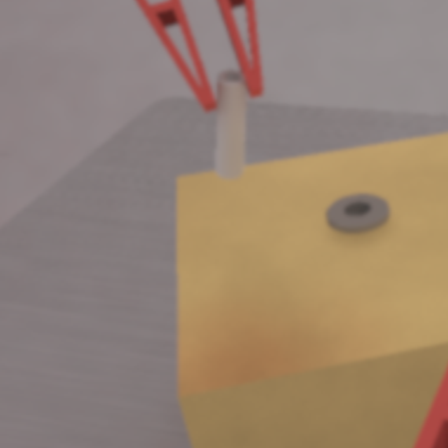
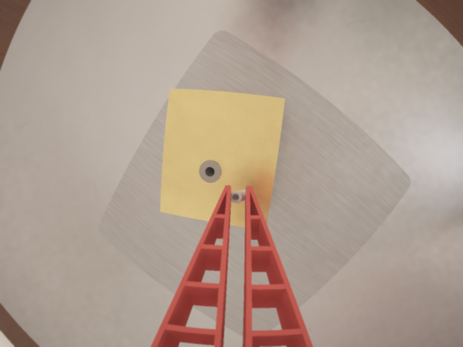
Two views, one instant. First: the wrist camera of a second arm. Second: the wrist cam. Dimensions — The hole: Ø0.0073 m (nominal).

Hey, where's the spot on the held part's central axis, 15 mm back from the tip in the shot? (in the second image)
(242, 195)
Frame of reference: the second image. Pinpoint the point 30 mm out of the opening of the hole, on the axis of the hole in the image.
(198, 179)
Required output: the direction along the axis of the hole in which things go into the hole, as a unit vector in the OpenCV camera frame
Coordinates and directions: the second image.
[0.15, -0.17, 0.97]
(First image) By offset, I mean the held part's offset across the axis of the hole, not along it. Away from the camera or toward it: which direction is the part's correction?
Toward the camera.
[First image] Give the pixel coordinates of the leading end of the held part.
(229, 171)
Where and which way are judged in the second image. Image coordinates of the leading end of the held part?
(248, 194)
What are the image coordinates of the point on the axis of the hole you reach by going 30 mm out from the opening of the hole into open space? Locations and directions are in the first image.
(343, 105)
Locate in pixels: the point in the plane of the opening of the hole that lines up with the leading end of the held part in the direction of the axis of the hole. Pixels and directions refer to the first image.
(238, 212)
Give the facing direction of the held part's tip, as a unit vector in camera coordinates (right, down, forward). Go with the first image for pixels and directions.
[-0.18, 0.76, 0.62]
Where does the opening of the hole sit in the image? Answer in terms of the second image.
(209, 171)
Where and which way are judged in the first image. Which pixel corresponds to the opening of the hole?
(357, 209)
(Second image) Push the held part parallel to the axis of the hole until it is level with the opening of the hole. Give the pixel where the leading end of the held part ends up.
(249, 189)
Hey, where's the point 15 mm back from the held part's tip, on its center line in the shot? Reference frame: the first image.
(231, 122)
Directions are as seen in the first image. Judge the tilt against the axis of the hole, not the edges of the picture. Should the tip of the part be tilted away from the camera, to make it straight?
No
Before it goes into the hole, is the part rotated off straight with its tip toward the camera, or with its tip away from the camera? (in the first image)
It's rotated with its tip away from the camera.
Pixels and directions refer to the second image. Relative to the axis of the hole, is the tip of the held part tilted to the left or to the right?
Right
